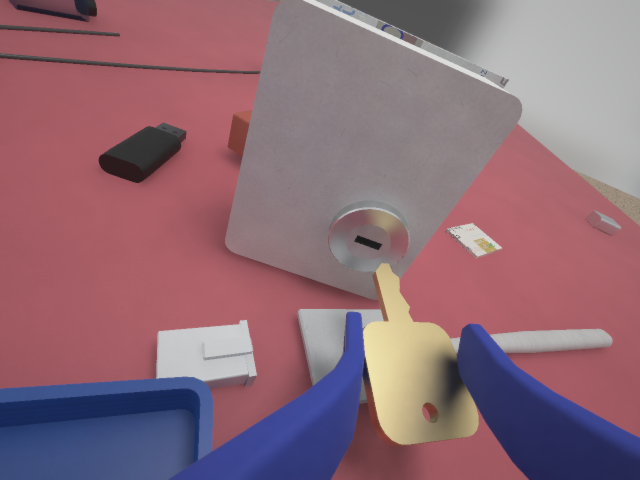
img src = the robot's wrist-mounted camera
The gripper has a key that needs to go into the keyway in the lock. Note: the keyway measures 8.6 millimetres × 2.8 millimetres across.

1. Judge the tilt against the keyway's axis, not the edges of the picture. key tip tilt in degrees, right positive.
-11

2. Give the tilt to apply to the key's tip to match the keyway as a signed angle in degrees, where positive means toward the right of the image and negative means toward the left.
+11°

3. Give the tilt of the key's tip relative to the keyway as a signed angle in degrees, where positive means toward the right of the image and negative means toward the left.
-11°

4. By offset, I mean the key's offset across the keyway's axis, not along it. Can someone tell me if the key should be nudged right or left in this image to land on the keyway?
It should be nudged left.

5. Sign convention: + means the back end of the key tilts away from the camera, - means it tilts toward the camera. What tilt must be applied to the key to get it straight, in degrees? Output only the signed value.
-18

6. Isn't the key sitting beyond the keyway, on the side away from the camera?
Yes

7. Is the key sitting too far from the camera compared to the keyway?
Yes

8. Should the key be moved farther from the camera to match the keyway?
No

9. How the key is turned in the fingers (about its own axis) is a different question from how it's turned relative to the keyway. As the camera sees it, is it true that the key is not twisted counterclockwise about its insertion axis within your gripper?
Yes

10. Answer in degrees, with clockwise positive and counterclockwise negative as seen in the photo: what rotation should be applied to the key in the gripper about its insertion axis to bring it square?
-19°
